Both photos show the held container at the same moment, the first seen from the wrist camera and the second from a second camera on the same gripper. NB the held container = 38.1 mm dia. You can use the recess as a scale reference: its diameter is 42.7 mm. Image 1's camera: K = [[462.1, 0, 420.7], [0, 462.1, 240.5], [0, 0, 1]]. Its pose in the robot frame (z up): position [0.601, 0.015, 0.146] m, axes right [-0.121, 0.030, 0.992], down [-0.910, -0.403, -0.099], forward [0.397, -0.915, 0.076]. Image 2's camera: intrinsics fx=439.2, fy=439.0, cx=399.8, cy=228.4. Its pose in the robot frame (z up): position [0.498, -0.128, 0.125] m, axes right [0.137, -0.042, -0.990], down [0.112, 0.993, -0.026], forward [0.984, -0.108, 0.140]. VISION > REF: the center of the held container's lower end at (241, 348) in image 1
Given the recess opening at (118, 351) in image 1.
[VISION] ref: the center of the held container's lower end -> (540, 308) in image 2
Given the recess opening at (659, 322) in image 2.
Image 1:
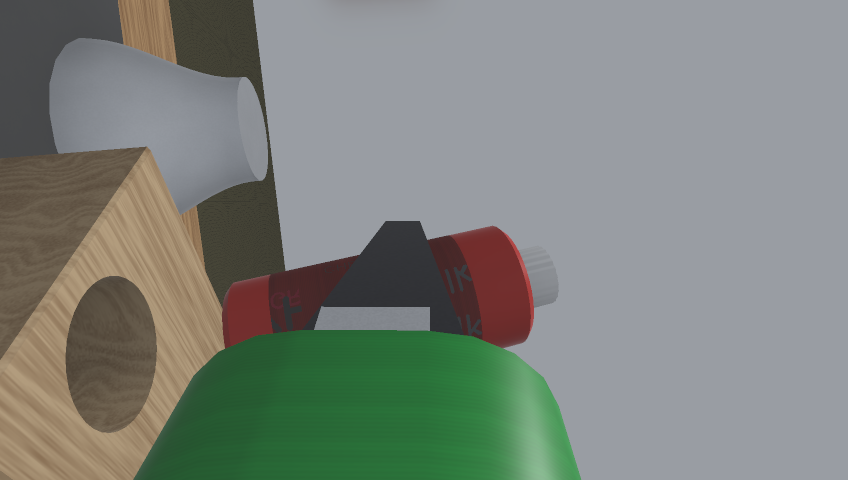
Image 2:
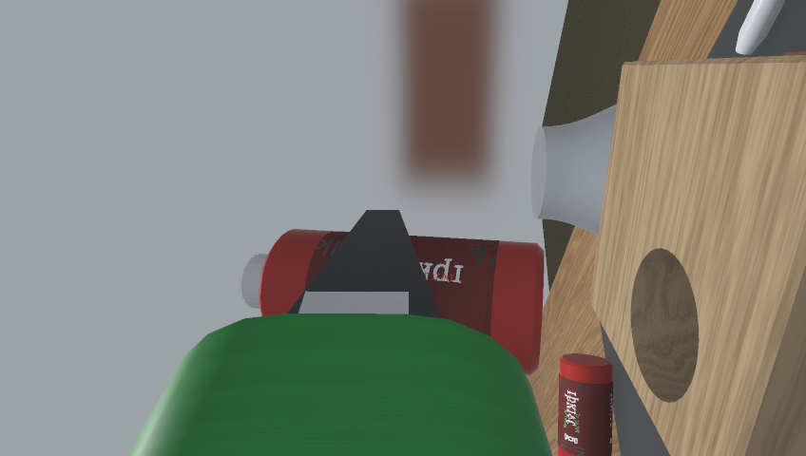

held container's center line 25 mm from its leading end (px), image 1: (328, 326)
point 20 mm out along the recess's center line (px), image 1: (191, 343)
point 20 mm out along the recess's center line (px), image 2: (585, 318)
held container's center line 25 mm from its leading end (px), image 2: (455, 300)
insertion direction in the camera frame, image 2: [0.99, 0.03, -0.14]
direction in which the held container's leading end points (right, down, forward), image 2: [0.96, 0.05, -0.28]
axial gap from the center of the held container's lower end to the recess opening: 33 mm
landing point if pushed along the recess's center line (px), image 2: (662, 314)
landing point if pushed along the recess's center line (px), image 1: (122, 361)

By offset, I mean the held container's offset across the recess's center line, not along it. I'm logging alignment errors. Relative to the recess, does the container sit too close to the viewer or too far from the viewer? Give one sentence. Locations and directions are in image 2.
It sits too close to the viewer.

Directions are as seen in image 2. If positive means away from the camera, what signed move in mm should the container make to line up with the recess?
+3 mm

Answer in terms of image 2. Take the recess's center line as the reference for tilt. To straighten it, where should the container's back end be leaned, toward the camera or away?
It should be leaned toward the camera.

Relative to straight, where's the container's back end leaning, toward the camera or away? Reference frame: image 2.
It's leaning away from the camera.

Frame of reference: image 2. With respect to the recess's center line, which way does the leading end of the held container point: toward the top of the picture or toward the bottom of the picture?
down

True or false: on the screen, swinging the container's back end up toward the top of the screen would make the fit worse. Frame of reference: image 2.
True

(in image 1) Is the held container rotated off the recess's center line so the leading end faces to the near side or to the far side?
near side

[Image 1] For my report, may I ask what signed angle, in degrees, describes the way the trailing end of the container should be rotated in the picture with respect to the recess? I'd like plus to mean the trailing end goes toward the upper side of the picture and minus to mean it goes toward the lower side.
-7°
